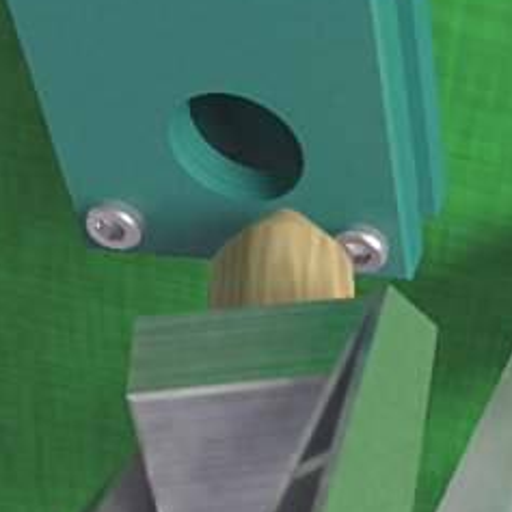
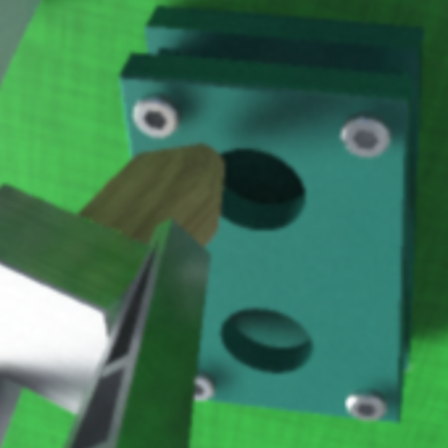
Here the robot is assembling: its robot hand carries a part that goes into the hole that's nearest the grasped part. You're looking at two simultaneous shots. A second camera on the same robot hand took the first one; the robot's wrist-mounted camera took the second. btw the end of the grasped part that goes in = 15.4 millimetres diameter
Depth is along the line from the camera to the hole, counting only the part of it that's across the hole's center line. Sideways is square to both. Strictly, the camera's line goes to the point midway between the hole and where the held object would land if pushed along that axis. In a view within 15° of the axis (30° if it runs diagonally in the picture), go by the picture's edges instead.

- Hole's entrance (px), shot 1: x=236, y=148
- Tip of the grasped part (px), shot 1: x=282, y=226
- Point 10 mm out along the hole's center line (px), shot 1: x=204, y=201
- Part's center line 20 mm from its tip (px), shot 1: x=282, y=341
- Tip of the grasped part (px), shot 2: x=207, y=159
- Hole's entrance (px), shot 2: x=253, y=190
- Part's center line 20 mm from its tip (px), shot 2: x=125, y=248
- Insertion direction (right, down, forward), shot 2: [0.05, -0.64, 0.77]
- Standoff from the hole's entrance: 3.7 mm
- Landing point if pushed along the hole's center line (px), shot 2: x=214, y=143
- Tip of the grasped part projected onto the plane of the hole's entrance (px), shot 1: x=292, y=207

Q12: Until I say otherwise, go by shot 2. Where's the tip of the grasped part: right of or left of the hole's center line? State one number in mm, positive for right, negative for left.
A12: -7.7

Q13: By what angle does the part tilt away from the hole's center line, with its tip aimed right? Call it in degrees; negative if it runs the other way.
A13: 17.4

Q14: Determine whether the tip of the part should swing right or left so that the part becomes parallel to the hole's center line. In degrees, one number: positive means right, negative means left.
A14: -17.4

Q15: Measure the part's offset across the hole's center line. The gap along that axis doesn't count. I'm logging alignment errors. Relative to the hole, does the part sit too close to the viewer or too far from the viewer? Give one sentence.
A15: It sits too close to the viewer.

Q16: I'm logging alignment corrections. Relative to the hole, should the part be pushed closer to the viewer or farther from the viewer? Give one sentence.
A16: It should be pushed farther from the viewer.

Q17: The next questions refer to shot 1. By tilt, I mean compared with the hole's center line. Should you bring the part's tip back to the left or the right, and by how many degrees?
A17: The right, 15.8°

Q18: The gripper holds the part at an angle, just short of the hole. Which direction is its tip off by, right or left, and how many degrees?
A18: Left, 15.8 degrees
